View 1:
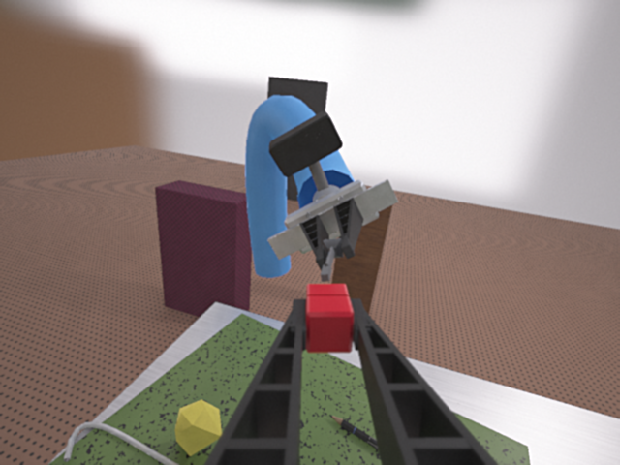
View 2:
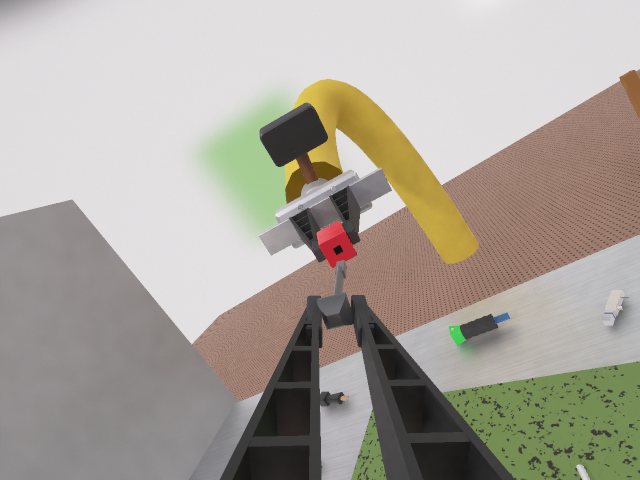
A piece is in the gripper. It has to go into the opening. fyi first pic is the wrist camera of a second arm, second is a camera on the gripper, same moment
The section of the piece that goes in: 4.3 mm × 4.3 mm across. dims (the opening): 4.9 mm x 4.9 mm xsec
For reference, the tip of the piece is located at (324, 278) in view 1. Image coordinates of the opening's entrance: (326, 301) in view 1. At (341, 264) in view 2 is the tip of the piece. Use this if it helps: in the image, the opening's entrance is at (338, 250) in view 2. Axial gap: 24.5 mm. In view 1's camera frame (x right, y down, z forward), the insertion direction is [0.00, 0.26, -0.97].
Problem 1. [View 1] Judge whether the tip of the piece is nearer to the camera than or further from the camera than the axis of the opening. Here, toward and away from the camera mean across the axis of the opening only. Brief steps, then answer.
View 1: tip at (324, 278), opening at (326, 301)
View 2: tip at (341, 264), opening at (338, 250)
Let g be the gap along the axis, d the offset away from view 1's camera, and s the offset to the right in view 1
s ≈ 0.8 mm
In view 1 it looks 12.0 mm out along the axis: 0.46 g - 0.89 d = 12.0
In view 2 it looks 7.6 mm out along the axis: 0.34 g + 0.94 d + 0.02 s = 7.6
Solving: g = 24.5 mm, d = -0.8 mm
Answer: Nearer
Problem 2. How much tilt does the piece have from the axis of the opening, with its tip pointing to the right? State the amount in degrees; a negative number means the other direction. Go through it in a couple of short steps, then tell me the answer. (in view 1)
Tip at (324, 278)
50 mm back along its center line: (334, 246)
If it were straight, that would be at (321, 249)
The difference has a component of 13.2 px to the right
At about 1.47 px/mm, that's 13.2 / 1.47 = 9.0 mm
Its rear end leans asin(9.0 / 50) = 10° that way, so its tip points to the left
Answer: -10
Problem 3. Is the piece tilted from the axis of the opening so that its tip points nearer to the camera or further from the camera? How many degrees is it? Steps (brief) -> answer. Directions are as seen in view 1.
Tip at (324, 278)
50 mm back along its center line: (334, 246)
If it were straight, that would be at (321, 249)
The difference has a component of 1.6 px nearer to the camera
At about 1.4 px/mm, that's 1.6 / 1.4 = 1.1 mm
Its rear end leans asin(1.1 / 50) = 1° that way, so its tip points further from the camera
Answer: Further, 1°
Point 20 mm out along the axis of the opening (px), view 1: (324, 283)
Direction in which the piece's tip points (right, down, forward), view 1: [-0.17, 0.30, -0.94]
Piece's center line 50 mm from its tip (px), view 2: (335, 317)
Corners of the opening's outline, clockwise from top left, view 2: (332, 248), (339, 244), (343, 251), (336, 255)
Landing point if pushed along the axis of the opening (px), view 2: (336, 249)
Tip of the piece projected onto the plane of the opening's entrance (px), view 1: (327, 299)
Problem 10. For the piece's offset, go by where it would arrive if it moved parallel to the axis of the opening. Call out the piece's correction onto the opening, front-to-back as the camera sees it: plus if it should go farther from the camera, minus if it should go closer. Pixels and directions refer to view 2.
+0.9 mm
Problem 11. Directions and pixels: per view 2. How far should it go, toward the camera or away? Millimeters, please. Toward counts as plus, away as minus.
-0.9 mm
